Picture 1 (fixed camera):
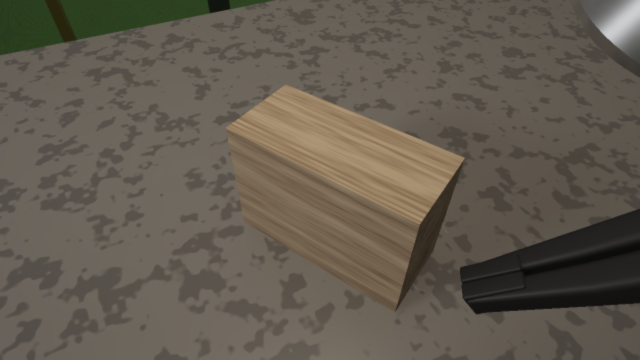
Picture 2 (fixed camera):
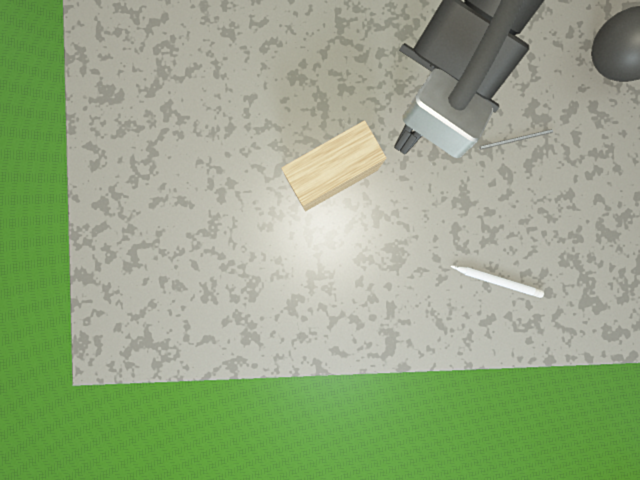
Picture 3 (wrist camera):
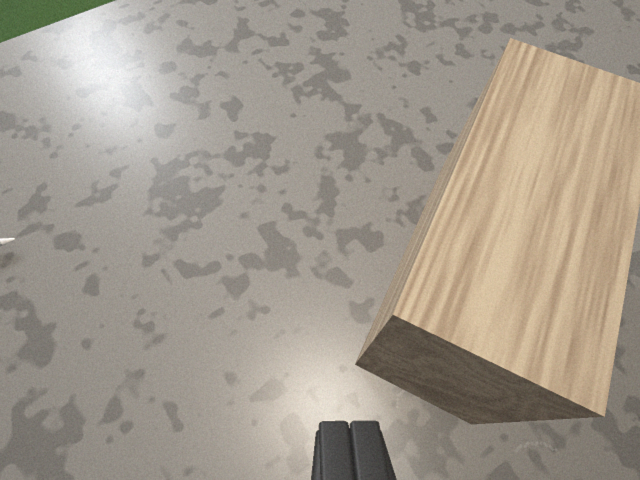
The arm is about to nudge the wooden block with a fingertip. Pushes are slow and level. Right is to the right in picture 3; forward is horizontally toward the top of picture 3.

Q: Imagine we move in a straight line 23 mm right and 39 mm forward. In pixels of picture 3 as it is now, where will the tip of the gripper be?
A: [429, 271]

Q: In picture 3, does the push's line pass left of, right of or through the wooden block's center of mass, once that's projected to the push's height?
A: Left of it

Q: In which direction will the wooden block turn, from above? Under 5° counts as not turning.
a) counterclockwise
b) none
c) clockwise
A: c
